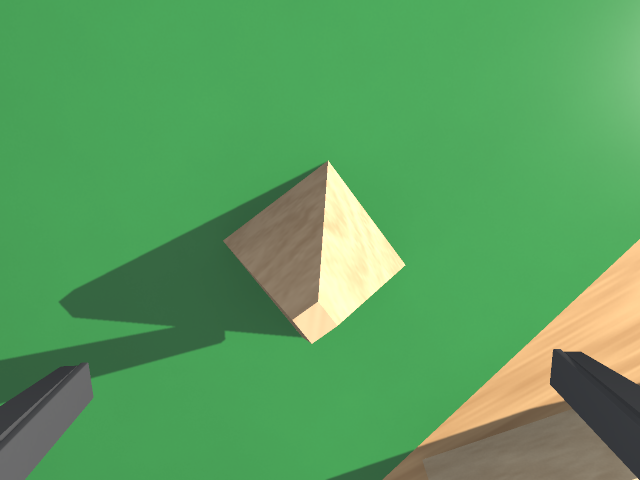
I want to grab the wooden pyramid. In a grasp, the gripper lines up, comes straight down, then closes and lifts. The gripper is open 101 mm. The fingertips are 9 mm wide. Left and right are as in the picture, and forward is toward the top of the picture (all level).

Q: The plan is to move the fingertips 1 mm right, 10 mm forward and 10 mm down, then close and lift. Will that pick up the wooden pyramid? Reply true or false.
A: true

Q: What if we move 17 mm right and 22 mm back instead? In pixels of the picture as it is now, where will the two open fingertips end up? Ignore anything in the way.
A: (175, 466) and (611, 453)

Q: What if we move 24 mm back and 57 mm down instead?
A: (175, 357) and (462, 349)
